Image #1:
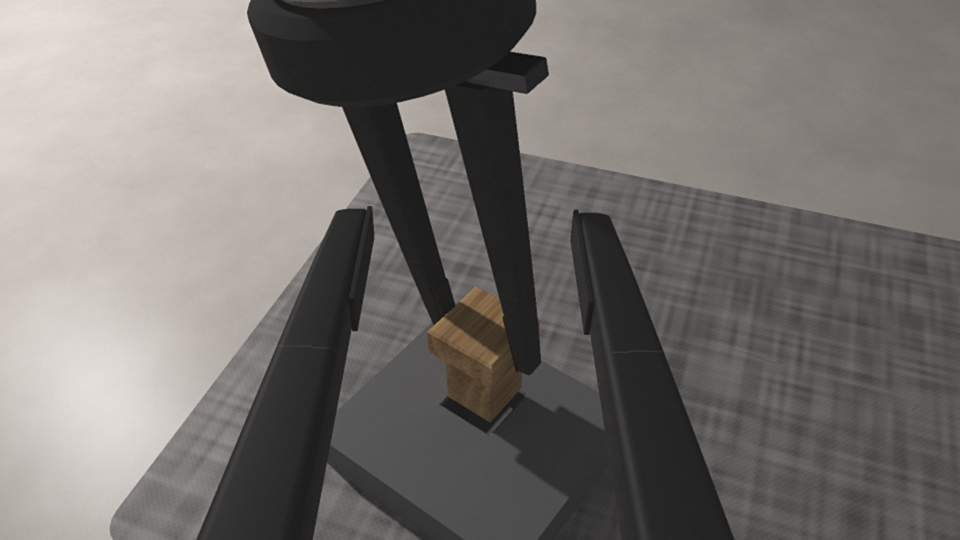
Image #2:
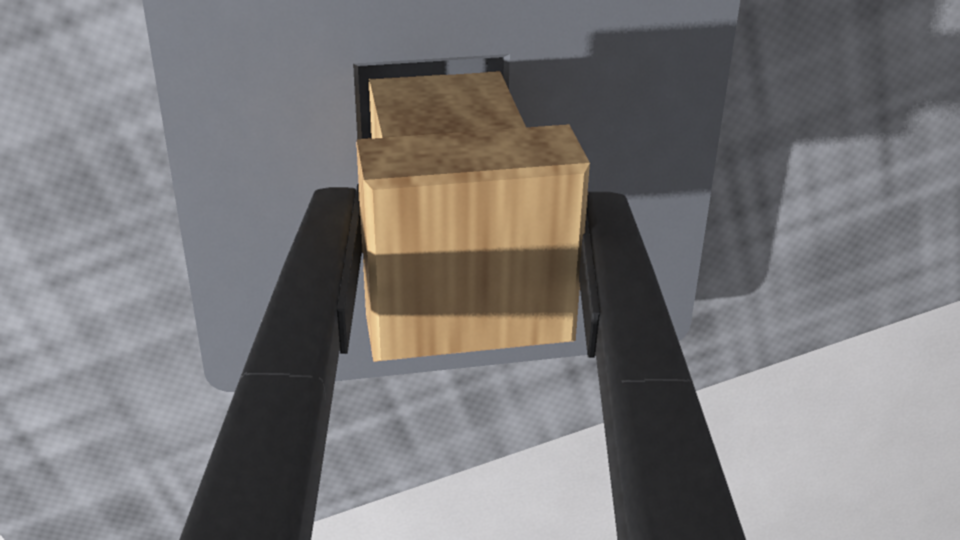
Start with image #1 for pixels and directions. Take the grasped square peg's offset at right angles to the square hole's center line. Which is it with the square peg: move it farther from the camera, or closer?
Move it closer to the camera, 1 mm.

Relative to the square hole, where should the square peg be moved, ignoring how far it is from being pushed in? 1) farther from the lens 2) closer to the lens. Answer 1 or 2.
2

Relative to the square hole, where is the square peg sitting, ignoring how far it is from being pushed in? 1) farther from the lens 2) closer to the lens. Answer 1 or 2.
1
